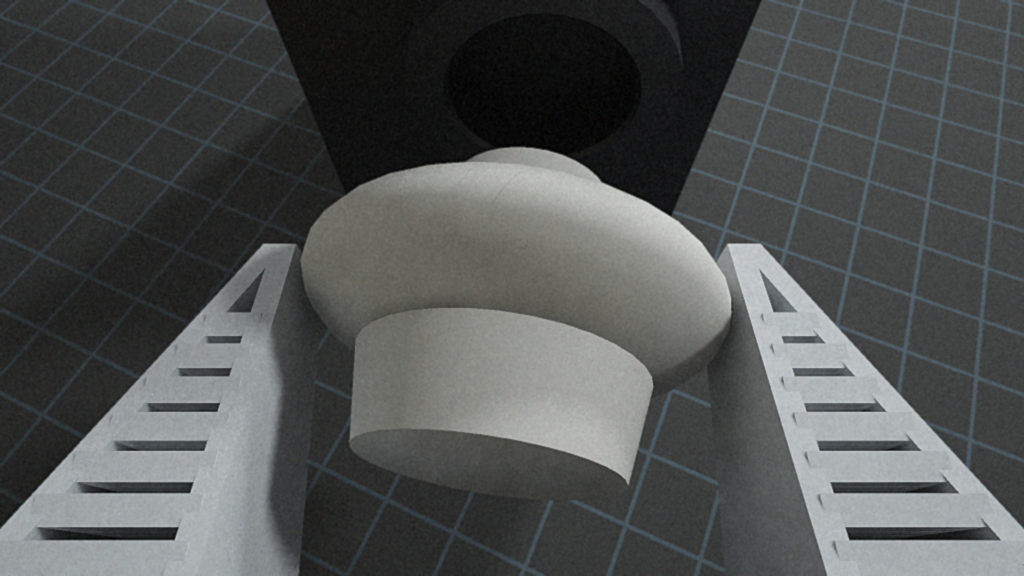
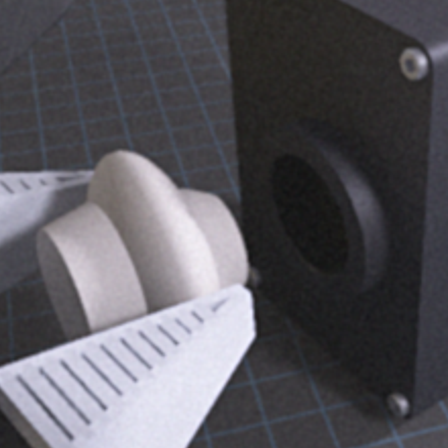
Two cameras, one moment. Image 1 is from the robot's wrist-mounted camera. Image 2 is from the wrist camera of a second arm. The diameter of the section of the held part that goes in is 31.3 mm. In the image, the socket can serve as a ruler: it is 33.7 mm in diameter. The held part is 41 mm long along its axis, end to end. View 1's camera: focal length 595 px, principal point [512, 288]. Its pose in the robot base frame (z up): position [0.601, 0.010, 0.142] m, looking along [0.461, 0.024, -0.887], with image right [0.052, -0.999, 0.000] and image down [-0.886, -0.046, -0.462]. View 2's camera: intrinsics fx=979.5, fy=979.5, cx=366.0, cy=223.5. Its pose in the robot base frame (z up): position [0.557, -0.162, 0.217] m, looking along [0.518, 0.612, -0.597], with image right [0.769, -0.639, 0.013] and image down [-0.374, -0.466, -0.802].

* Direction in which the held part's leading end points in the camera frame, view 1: [0.14, -0.87, 0.47]
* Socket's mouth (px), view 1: [541, 98]
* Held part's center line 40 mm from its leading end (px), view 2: [69, 297]
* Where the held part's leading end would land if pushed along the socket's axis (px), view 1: [534, 85]
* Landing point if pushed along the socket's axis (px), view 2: [303, 204]
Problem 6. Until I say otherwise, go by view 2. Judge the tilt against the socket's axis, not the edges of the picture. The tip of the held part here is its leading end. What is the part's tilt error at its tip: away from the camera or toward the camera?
The tip is off by 2.9° toward the camera.
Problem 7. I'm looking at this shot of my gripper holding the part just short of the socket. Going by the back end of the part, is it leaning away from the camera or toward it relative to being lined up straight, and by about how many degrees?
Away from the camera, 2.9°
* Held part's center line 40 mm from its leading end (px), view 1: [488, 462]
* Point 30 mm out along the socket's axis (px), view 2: [210, 261]
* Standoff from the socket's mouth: 25.2 mm
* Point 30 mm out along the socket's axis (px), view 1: [535, 240]
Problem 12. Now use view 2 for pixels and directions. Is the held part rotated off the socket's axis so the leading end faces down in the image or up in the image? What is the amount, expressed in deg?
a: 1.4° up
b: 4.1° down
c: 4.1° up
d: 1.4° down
b
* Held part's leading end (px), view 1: [528, 202]
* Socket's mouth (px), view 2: [306, 216]
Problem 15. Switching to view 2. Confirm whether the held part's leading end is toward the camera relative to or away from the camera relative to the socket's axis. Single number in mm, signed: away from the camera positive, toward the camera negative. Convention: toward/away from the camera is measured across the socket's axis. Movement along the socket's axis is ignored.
-1.1
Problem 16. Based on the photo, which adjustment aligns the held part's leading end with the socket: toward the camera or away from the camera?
Away
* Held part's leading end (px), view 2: [223, 241]
